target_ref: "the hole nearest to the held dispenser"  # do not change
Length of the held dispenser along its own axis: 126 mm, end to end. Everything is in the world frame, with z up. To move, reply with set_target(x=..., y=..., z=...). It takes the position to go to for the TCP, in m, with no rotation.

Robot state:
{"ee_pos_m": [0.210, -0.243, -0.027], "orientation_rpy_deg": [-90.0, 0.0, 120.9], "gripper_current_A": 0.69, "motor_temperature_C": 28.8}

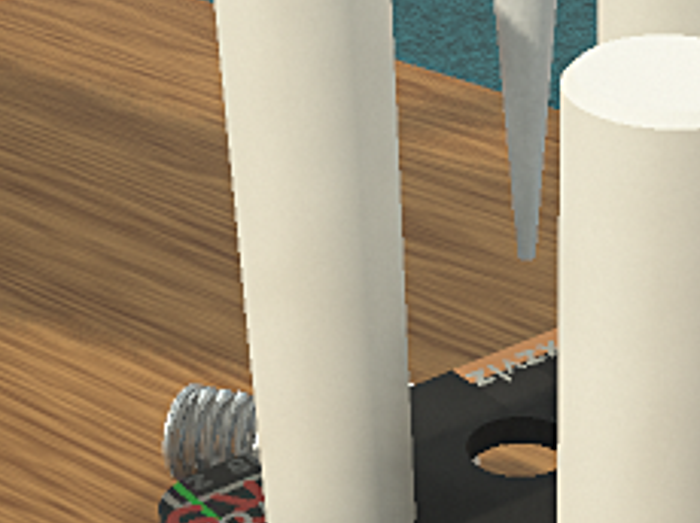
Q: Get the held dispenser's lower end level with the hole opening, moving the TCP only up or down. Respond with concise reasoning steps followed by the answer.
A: Now at [0.210, -0.243, -0.027]
Move by [0.000, 0.000, -0.027]
x: 0.210 + 0.000 = 0.210
y: -0.243 + 0.000 = -0.243
z: -0.027 - 0.027 = -0.054
Final answer: set_target(x=0.210, y=-0.243, z=-0.054)
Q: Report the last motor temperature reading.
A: 28.8 C
